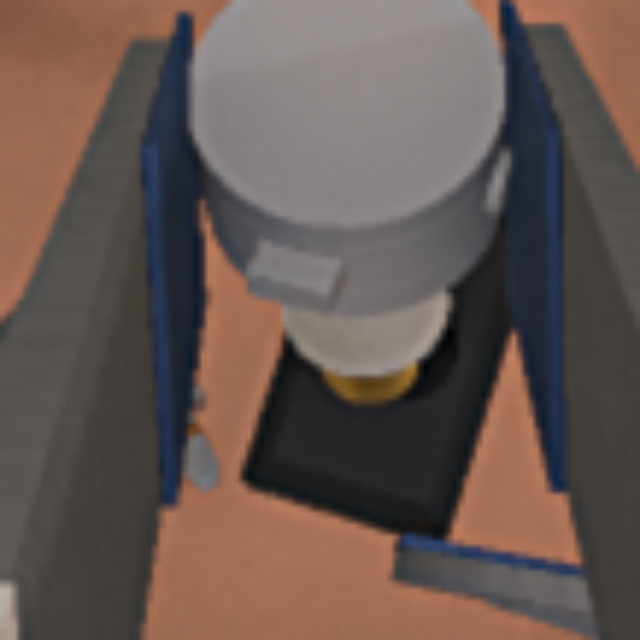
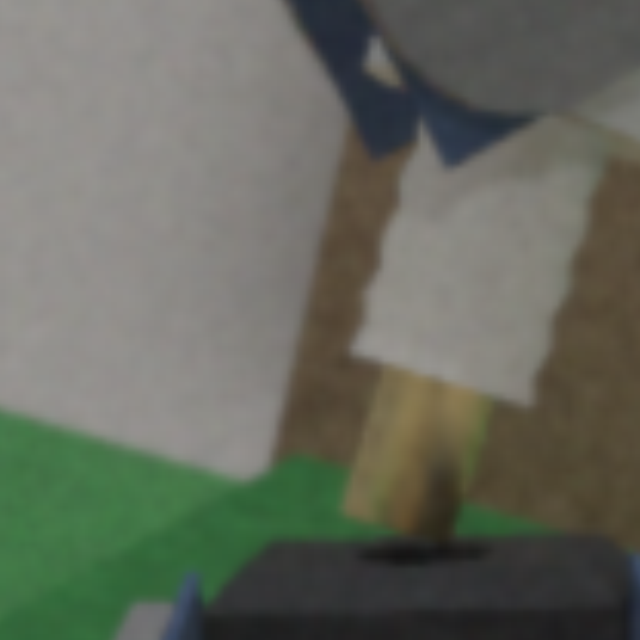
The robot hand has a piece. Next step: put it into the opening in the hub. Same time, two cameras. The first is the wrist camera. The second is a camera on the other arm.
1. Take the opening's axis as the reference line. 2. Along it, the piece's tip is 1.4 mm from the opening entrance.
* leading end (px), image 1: [370, 362]
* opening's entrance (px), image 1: [401, 345]
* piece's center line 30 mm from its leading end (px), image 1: [352, 166]
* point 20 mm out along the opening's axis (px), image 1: [402, 311]
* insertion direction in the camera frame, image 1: [0.02, 0.15, 0.99]
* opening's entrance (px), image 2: [425, 552]
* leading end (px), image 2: [395, 528]
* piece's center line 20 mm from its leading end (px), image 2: [485, 230]
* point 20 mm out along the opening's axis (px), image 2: [413, 239]
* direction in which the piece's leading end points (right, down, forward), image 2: [-0.29, 0.94, 0.16]
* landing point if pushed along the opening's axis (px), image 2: [396, 548]
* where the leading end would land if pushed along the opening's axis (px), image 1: [370, 363]
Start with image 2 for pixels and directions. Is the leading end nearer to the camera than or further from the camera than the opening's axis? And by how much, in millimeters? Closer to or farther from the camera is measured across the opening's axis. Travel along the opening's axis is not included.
further, 2.1 mm
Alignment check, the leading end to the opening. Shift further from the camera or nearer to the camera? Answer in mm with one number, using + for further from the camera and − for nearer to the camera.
-2.1
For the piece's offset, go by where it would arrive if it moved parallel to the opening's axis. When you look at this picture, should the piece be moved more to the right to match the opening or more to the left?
right
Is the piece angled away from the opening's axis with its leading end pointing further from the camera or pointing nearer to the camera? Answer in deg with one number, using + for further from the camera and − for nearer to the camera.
-6
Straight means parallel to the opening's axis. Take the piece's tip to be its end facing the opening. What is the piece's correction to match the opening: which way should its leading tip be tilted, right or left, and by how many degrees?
Right, 19 degrees
